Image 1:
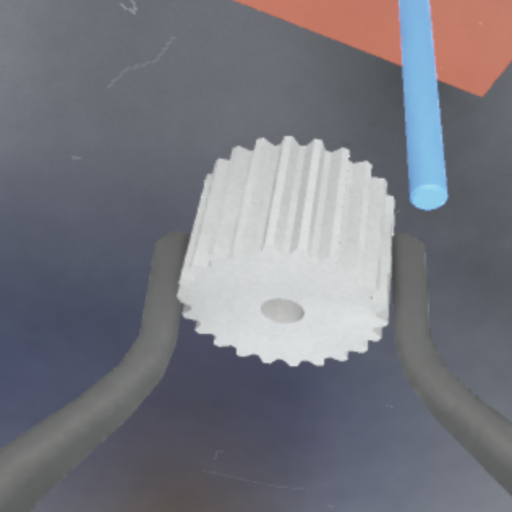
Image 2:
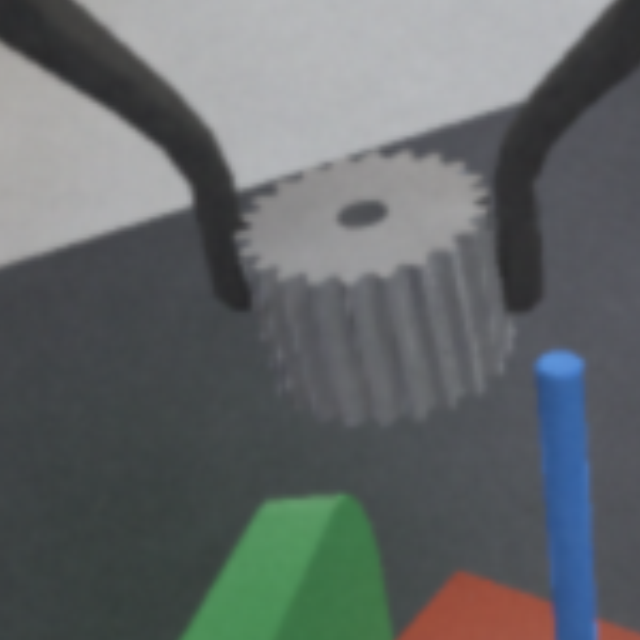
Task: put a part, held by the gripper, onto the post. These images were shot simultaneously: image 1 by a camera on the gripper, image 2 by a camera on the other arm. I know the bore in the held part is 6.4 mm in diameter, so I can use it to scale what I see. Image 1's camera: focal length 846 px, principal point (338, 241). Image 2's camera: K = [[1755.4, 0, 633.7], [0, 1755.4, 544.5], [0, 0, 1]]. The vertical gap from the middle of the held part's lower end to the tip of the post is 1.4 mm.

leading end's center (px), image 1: (299, 205)
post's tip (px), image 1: (428, 199)
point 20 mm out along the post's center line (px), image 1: (436, 302)
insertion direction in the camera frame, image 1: [0.01, -0.78, 0.62]
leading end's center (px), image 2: (394, 354)
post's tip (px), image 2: (558, 362)
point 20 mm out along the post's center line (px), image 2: (549, 226)
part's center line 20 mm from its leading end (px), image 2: (363, 217)
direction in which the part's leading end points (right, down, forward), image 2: [0.10, 0.75, 0.65]
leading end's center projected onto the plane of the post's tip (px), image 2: (396, 363)
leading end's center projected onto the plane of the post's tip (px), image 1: (299, 199)

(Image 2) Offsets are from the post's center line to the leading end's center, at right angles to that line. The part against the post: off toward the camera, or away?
away

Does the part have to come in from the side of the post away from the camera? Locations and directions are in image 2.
Yes

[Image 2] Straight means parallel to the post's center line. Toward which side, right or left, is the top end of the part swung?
left

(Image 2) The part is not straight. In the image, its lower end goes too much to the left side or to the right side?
right
